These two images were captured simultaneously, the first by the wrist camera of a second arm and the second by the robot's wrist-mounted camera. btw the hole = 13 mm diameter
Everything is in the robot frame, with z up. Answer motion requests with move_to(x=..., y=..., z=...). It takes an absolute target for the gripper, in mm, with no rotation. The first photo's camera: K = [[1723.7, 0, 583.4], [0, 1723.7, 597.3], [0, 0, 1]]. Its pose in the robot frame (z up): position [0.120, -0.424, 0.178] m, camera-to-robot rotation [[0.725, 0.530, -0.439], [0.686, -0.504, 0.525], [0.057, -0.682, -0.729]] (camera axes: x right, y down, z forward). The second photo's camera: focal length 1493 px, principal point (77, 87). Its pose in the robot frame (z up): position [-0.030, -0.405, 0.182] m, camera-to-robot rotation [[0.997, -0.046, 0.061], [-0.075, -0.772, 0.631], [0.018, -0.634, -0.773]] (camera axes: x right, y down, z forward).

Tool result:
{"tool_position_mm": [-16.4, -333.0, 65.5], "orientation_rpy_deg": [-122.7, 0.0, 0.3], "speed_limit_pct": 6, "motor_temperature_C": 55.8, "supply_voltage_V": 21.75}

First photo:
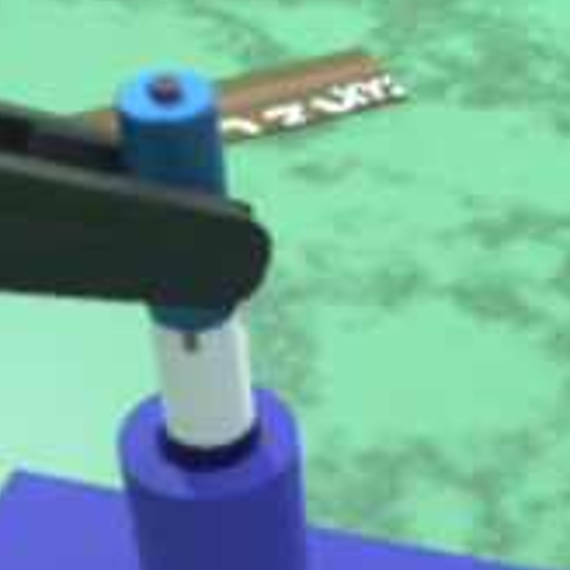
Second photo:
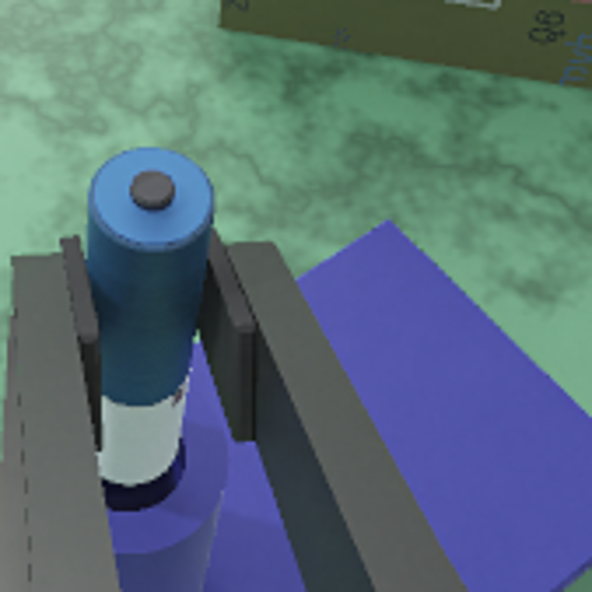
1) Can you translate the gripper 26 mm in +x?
move_to(x=9.6, y=-333.0, z=65.5)
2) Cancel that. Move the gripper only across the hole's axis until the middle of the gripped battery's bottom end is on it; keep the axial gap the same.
move_to(x=-16.7, y=-333.3, z=65.5)
